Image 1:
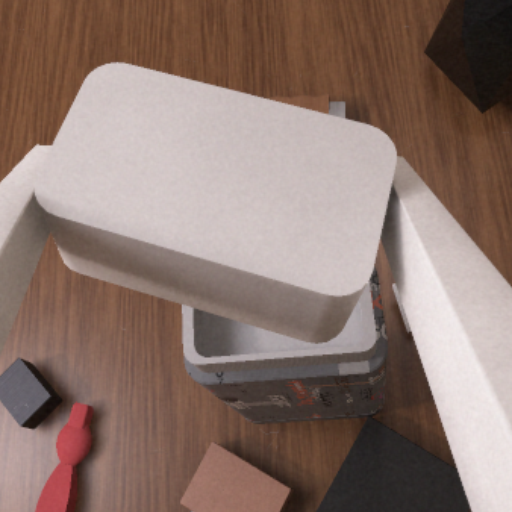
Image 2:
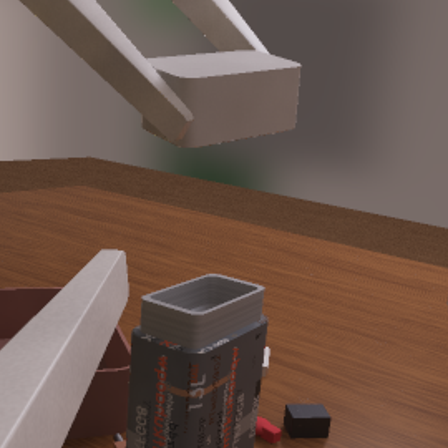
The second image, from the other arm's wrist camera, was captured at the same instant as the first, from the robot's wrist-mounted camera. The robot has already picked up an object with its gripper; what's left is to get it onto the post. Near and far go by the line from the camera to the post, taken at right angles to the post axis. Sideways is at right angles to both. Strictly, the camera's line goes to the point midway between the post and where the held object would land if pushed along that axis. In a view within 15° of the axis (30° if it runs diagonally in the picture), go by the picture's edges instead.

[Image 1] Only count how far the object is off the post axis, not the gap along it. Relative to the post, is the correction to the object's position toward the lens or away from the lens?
Away from the lens

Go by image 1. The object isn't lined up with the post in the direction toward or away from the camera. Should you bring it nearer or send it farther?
Farther

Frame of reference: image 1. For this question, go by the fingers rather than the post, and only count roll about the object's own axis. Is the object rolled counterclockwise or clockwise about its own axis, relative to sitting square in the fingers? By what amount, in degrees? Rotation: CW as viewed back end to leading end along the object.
15 degrees clockwise

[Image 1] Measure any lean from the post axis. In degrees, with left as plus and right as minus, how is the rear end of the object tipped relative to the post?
-13°

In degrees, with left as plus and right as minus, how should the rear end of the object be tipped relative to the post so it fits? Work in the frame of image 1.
+13°

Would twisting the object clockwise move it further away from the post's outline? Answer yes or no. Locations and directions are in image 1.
Yes
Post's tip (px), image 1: (274, 305)
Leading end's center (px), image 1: (215, 231)
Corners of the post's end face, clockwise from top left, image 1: (180, 265), (364, 246), (378, 350), (183, 365)
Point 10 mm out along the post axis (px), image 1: (270, 296)
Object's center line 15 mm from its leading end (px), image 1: (216, 196)
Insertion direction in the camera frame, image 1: [0.22, 0.40, 0.89]
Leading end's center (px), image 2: (220, 127)
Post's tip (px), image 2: (206, 292)
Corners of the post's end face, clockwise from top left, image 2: (137, 297), (212, 272), (268, 287), (198, 316)
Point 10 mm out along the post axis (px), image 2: (208, 269)
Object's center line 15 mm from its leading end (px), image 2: (221, 89)
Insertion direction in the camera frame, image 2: [-0.11, 0.95, 0.29]
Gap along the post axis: 69.0 mm
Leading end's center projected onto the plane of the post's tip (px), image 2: (206, 289)
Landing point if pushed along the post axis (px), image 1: (262, 314)
